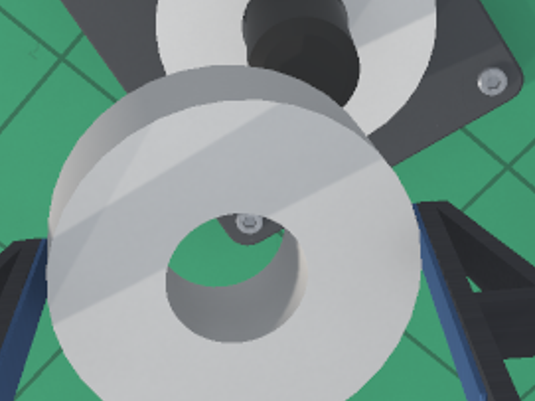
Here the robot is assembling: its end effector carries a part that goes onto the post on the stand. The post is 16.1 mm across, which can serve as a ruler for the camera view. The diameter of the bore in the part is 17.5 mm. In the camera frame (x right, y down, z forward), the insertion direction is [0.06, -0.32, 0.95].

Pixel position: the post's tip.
(304, 75)

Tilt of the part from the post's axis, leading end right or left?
left

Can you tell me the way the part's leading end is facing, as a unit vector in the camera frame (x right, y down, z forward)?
[-0.10, -0.30, 0.95]

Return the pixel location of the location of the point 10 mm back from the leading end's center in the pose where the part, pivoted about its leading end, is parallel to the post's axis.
(219, 264)

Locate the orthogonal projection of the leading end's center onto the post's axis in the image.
(311, 112)

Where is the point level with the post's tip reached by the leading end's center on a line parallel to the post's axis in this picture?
(221, 181)

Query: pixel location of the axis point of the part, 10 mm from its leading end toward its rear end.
(231, 262)

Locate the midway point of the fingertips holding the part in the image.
(228, 240)

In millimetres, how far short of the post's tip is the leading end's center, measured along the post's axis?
15.2 mm

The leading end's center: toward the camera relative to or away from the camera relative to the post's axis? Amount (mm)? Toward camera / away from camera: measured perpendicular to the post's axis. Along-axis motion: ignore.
away, 15.8 mm
